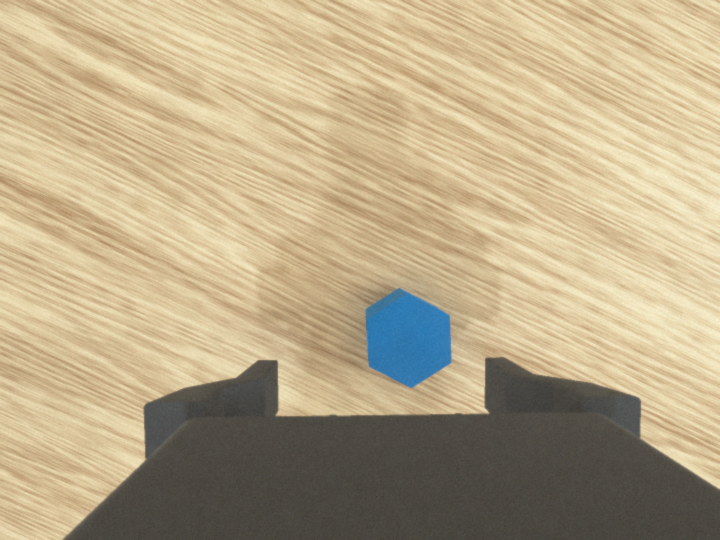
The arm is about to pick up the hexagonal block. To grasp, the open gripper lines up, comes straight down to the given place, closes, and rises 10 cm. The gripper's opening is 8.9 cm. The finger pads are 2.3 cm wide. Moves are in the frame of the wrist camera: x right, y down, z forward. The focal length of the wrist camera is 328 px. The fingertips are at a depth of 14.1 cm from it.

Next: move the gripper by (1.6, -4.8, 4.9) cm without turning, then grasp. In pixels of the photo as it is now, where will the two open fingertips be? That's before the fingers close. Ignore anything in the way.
(326, 273) and (479, 272)

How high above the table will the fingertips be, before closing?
1.8 cm

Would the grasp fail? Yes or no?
Yes

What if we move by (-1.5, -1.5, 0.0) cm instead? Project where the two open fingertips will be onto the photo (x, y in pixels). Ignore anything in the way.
(243, 350) and (449, 348)

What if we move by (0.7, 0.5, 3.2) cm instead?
(307, 374) and (475, 372)

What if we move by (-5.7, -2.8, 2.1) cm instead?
(173, 314) and (353, 312)

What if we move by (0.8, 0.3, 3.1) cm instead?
(307, 370) and (476, 368)

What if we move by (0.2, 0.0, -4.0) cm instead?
(252, 431) and (541, 428)

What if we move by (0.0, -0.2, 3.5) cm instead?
(294, 359) and (459, 357)

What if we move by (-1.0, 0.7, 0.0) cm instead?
(255, 402) and (462, 400)

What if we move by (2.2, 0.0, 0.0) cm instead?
(329, 385) and (535, 383)
